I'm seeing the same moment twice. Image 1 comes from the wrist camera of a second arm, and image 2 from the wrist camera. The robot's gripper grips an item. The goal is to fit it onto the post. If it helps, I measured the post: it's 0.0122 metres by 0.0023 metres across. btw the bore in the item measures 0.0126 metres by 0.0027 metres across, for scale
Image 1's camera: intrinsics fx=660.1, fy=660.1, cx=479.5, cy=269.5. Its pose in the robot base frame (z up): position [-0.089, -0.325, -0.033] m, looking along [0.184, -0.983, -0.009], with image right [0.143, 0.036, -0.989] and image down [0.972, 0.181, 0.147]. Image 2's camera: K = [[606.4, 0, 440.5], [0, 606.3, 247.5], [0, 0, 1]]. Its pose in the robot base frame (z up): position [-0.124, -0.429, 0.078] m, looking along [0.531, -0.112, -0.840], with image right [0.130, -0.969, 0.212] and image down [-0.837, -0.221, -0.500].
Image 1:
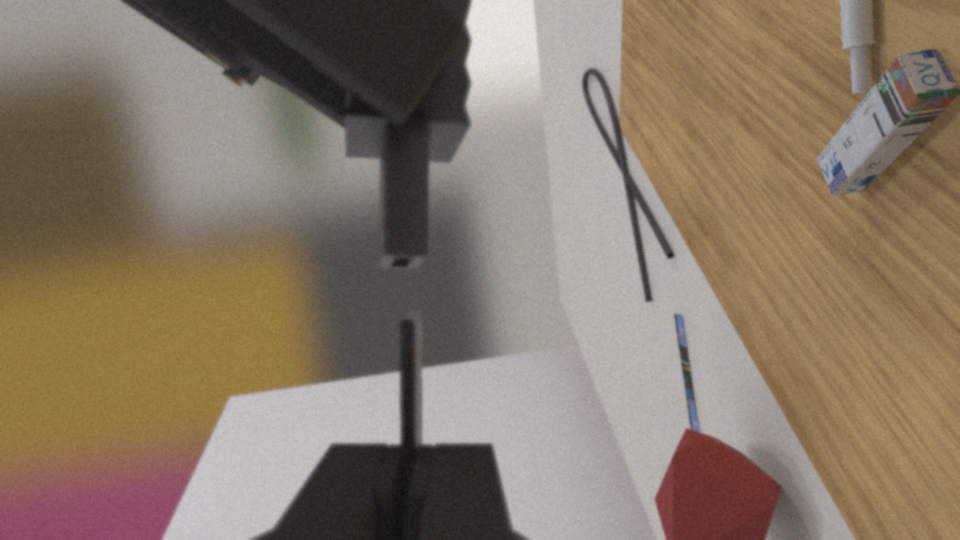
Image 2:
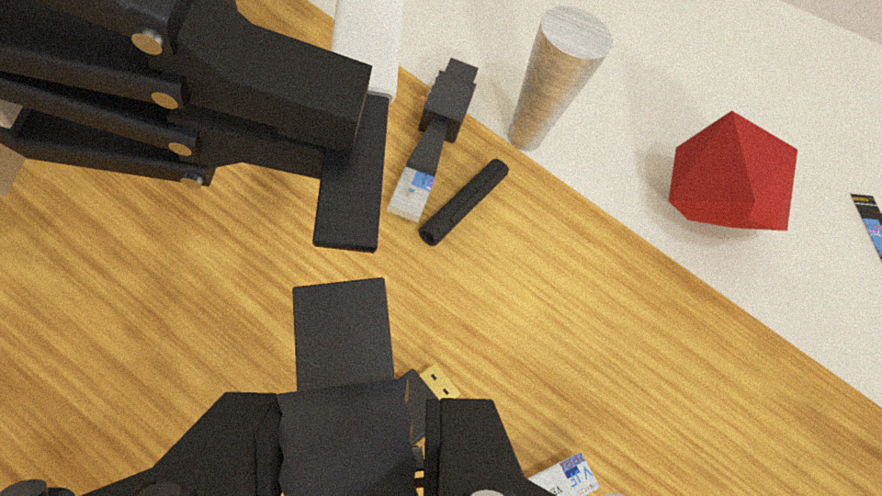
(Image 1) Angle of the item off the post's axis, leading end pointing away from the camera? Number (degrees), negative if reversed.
-9

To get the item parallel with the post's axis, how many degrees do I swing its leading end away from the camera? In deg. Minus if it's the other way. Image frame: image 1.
9

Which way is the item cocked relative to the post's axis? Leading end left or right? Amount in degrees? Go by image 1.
left, 1°

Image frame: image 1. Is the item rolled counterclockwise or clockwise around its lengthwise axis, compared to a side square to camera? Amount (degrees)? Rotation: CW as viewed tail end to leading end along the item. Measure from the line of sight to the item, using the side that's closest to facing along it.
counterclockwise, 4°

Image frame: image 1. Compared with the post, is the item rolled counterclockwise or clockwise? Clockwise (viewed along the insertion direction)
counterclockwise

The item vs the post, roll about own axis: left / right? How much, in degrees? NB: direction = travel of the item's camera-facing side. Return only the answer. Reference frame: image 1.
right, 11°

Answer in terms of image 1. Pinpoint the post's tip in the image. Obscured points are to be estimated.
[411, 314]

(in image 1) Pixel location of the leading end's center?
[401, 262]

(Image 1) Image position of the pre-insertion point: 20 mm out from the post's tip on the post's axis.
[410, 183]

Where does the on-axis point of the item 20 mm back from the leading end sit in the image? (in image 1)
[403, 135]

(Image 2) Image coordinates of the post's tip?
[344, 249]

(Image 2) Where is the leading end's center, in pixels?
[340, 286]

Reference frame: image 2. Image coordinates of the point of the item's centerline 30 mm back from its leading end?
[353, 460]

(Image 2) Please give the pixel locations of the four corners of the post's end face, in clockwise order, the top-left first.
[314, 244], [374, 251], [373, 253], [314, 246]

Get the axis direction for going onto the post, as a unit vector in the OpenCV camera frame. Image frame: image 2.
[0.03, -0.92, 0.38]

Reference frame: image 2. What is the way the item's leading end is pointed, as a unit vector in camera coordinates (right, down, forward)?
[-0.13, -0.93, 0.34]

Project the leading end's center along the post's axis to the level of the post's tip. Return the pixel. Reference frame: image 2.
[344, 246]

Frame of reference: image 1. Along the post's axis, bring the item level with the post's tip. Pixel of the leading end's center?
[401, 314]

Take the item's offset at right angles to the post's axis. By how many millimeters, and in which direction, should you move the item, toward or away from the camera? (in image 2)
1.5 mm away from the camera

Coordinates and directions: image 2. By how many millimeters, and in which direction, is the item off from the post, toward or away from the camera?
1.5 mm toward the camera
